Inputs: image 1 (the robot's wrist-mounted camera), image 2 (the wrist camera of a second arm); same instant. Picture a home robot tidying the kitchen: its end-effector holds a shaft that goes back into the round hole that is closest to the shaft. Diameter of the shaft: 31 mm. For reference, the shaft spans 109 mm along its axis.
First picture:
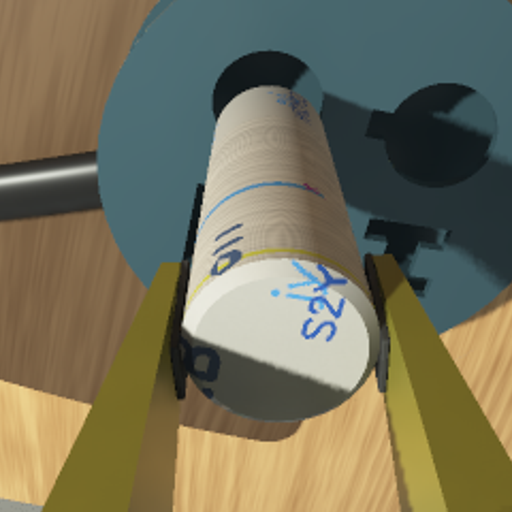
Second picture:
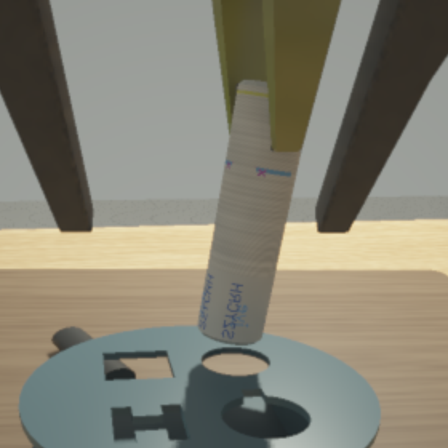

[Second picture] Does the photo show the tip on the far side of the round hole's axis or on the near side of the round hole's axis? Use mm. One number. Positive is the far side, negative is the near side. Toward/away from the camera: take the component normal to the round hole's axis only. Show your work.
The second picture: tip at (228, 334), round hole at (235, 360)
The first picture: tip at (269, 136), round hole at (268, 103)
Let g be the gap along the axis, d the offset away from the second picture's camera, and s the offset to the right in the second picture
s ≈ -3.9 mm
In the second picture it looks 11.8 mm out along the axis: 0.92 g + 0.4 d = 11.8
In the first picture it looks 0.1 mm across the axis (right is positive): -0.89 d + 0.46 s = 0.1
Solving: g = 13.8 mm, d = -2.1 mm
Final answer: -2.1
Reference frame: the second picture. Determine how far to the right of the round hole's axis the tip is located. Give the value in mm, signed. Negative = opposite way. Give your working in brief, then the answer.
Tip at (228, 334), round hole at (235, 360)
Gap along the axis ≈ 13.8 mm
Pushed straight in, it lands at (227, 361)
Its miss has a component of 8.1 px left
Scale that way ≈ 2.08 px/mm
Offset = 8.1 / 2.08 = 3.9 mm
Final answer: -3.9
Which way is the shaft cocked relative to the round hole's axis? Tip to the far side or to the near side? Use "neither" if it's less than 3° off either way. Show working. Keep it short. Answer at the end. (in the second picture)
If it were straight, the shaft would be seen about 68° from end-on
It's seen about 72° from end-on
Its rear end leans 72 - 68 = 4° to the far side, so its tip points to the near side
Final answer: near side
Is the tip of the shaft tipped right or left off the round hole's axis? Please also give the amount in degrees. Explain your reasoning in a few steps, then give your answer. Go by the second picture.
Tip at (228, 334)
50 mm back along its center line: (249, 229)
If it were straight, that would be at (234, 228)
The difference has a component of 14.9 px right
At about 2.28 px/mm, that's 14.9 / 2.28 = 6.5 mm
Its rear end leans asin(6.5 / 50) = 7° that way, so its tip points left
Final answer: left, 7°
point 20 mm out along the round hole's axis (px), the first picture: (268, 132)
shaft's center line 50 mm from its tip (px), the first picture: (272, 205)
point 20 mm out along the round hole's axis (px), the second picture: (237, 321)
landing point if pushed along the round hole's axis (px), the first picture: (268, 116)
